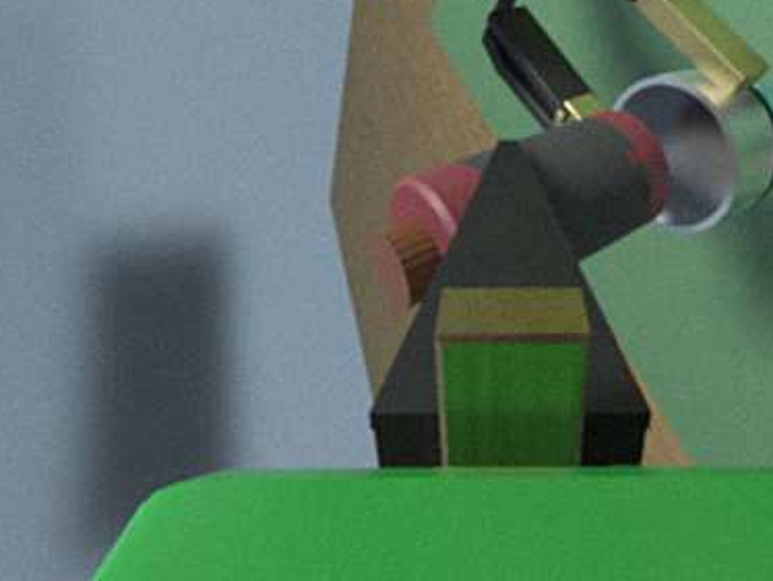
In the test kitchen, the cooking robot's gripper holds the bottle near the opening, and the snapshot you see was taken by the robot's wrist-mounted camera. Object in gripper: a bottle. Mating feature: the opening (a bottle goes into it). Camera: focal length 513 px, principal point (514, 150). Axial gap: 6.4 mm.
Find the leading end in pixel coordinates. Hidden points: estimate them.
(622, 167)
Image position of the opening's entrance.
(664, 156)
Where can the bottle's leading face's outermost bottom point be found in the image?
(643, 218)
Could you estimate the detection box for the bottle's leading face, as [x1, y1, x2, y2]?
[582, 114, 669, 219]
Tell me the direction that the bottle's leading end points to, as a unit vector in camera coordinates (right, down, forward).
[0.77, -0.27, 0.57]
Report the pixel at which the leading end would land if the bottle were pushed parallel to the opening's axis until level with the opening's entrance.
(633, 163)
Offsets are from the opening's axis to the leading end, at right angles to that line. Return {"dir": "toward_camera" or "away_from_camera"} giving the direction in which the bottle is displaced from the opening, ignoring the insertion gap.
{"dir": "away_from_camera"}
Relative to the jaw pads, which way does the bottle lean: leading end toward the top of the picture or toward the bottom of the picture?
Up
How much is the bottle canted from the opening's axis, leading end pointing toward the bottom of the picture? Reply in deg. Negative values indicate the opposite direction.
-4
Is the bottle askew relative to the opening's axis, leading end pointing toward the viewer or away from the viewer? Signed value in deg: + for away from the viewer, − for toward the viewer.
1
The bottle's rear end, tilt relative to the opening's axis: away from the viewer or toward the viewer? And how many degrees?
1° toward
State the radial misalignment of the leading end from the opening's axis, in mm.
17
